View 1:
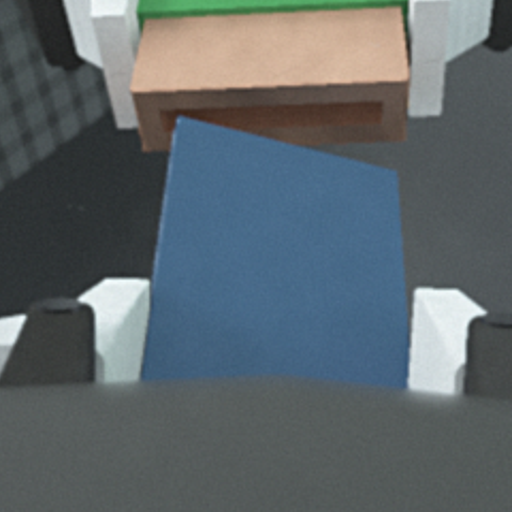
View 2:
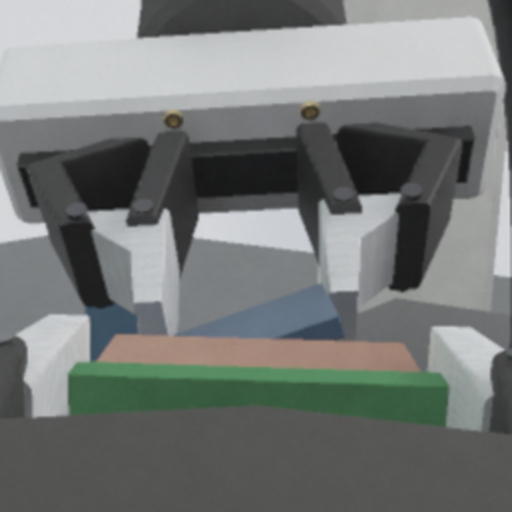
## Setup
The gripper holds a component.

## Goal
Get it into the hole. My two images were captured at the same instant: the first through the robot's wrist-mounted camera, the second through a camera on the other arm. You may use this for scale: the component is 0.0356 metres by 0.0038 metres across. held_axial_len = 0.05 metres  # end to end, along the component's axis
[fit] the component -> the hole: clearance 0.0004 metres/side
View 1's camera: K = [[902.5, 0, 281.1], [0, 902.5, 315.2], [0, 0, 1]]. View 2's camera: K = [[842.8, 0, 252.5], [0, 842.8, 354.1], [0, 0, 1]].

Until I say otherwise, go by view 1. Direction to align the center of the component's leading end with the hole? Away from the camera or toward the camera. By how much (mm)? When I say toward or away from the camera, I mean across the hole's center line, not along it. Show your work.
View 1: leading end at (287, 152), hole at (271, 116)
View 2: leading end at (241, 360), hole at (258, 377)
Let g be the gap along the axis, d the offset away from view 1's camera, and s the offset to the right in view 1
s ≈ 2.8 mm
In view 1 it looks 5.2 mm out along the axis: 0.6 g + 0.8 d - 0.01 s = 5.2
In view 2 it looks 2.7 mm out along the axis: 0.29 g - 0.95 d - 0.09 s = 2.7
Solving: g = 9.1 mm, d = -0.3 mm
Answer: away, 0.3 mm
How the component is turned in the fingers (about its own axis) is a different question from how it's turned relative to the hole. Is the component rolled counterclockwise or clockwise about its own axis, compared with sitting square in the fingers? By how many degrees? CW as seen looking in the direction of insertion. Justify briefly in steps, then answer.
Across its leading end, its midline runs from (176, 124) to (392, 178)
Square in the fingers, that would run from (173, 148) to (400, 155)
So it's rolled about 16° clockwise
Answer: clockwise, 16 degrees
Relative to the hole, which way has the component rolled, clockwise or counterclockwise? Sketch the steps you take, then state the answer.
Across its leading end, its midline runs from (176, 124) to (392, 178)
Matched to the hole, that would run from (175, 155) to (401, 148)
So it's rolled about 21° clockwise
Answer: clockwise
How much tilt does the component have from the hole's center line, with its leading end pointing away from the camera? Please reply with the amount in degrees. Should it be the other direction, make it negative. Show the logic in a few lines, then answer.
If it were straight, the component would be seen about 39° from end-on
It's seen about 43° from end-on
Its rear end leans 43 - 39 = 4° away from the camera, so its leading end points toward the camera
Answer: -4
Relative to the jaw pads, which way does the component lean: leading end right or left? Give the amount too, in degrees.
0 degrees
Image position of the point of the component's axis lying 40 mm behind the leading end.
(280, 364)
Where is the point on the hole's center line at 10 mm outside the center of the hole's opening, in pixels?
(269, 155)
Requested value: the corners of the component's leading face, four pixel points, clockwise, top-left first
(178, 115), (396, 170), (387, 186), (173, 133)
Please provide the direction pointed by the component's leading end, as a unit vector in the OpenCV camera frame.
[0.03, -0.80, 0.60]
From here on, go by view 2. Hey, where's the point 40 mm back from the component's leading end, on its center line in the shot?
(248, 323)
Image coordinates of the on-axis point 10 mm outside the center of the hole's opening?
(258, 360)
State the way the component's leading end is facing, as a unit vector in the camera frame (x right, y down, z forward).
[-0.02, 0.19, -0.98]
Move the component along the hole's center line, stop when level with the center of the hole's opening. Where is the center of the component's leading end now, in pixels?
(240, 376)
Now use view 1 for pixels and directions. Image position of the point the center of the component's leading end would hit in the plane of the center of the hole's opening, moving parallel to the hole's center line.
(288, 116)
